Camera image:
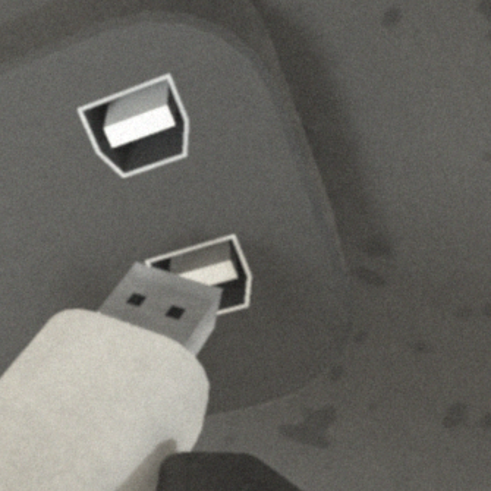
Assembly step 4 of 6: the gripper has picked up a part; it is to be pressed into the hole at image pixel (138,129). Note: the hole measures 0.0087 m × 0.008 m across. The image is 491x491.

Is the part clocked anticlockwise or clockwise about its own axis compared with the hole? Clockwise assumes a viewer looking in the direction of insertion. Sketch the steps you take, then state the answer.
Across its tip, its midline runs from (132, 292) to (216, 319)
Matched to the hole, that would run from (134, 309) to (214, 301)
So it's rolled about 28° clockwise
=> Clockwise
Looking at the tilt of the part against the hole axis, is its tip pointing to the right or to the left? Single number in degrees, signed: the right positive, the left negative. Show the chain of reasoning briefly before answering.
Tip at (173, 305)
20 mm back along its center line: (82, 433)
If it were straight, that would be at (167, 442)
The difference has a component of 85.4 px to the left
At about 13.2 px/mm, that's 85.4 / 13.2 = 6.5 mm
Its rear end leans asin(6.5 / 20) = 19° that way, so its tip points to the right
=> 19
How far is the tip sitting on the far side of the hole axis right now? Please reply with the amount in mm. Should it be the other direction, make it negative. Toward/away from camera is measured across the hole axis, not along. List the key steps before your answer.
Tip at (173, 305), hole at (138, 129)
Gap along the axis ≈ 13.1 mm
Pushed straight in, it lands at (176, 238)
Its miss has a component of 107.0 px further from the camera
Scale that way ≈ 8.95 px/mm
Offset = 107.0 / 8.95 = 12.0 mm
=> 12.0
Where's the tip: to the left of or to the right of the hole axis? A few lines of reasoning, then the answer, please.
Tip at (173, 305), hole at (138, 129)
Gap along the axis ≈ 13.1 mm
Pushed straight in, it lands at (176, 238)
Its miss has a component of 46.8 px to the right
Scale that way ≈ 10.3 px/mm
Offset = 46.8 / 10.3 = 4.5 mm
=> Right
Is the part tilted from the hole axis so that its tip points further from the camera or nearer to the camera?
Nearer
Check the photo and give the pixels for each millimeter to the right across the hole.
10.5
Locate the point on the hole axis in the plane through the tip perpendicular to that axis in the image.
(131, 187)
